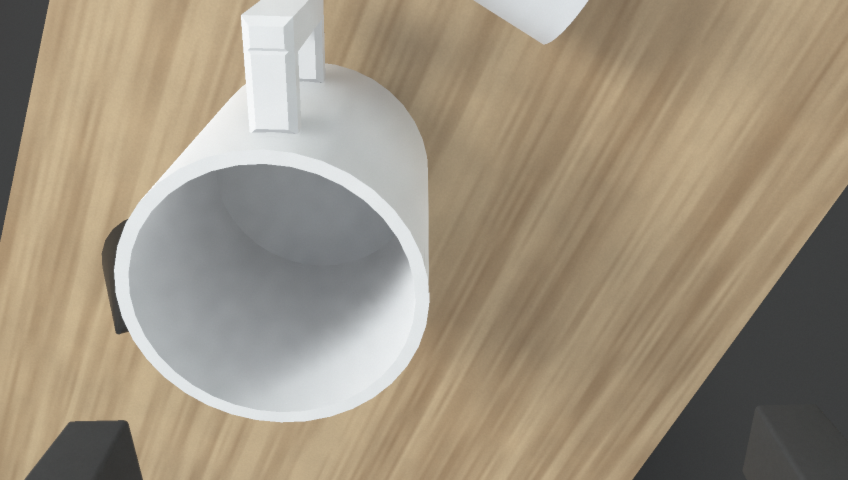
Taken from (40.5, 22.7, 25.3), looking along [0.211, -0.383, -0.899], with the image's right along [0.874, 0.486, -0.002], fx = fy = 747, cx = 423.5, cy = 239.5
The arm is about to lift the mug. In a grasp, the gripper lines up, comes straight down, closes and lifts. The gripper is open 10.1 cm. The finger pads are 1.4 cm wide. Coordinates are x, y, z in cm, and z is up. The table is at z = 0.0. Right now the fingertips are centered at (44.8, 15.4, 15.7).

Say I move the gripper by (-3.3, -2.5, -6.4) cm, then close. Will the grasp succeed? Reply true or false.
false
